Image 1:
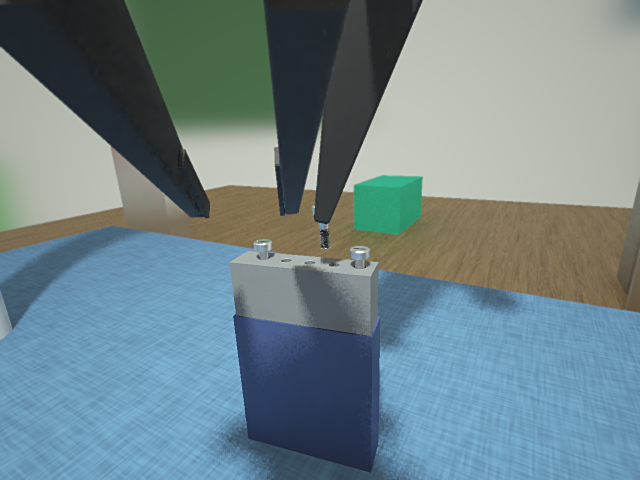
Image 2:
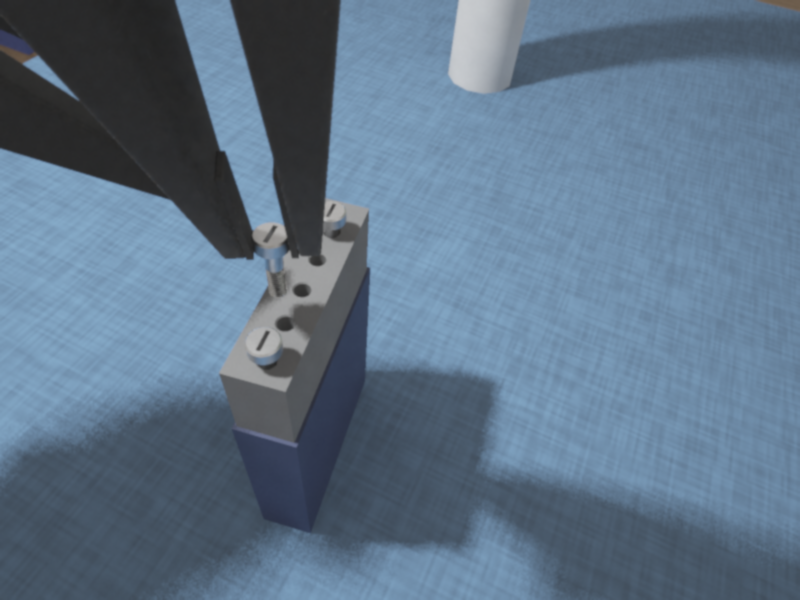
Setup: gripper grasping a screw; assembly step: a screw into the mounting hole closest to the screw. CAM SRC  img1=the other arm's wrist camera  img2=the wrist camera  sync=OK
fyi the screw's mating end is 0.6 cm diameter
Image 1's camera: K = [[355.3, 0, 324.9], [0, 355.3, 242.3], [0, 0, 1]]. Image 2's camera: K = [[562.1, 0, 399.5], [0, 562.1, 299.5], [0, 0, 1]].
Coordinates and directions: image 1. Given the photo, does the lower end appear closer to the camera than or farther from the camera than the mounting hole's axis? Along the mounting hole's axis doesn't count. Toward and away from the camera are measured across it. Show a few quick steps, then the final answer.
Image 1: lower end at (325, 247), mounting hole at (334, 264)
Image 2: lower end at (278, 291), mounting hole at (285, 323)
Let g be the gap along the axis, d the offset away from image 1's camera, and s the offset to the right in image 1
s ≈ -4.7 mm
In image 1 it looks 9.8 mm out along the axis: 0.93 g + 0.36 d = 9.8
In image 2 it looks -0.9 mm across the axis (right is positive): 0.99 d - 0.17 s = -0.9
Solving: g = 11.2 mm, d = -1.7 mm
Final answer: closer
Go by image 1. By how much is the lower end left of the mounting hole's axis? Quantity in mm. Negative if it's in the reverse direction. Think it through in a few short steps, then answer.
Lower end at (325, 247), mounting hole at (334, 264)
Gap along the axis ≈ 11.2 mm
Pushed straight in, it lands at (326, 265)
Its miss has a component of 8.0 px left
Scale that way ≈ 1.68 px/mm
Offset = 8.0 / 1.68 = 4.8 mm
Final answer: 4.8
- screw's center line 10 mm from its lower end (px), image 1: (324, 231)
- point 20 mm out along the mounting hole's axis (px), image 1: (333, 232)
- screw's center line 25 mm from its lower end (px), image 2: (270, 234)
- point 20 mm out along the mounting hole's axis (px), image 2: (280, 285)
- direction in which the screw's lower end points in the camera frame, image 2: [-0.07, 0.66, 0.75]
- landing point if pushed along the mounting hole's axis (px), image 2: (281, 312)
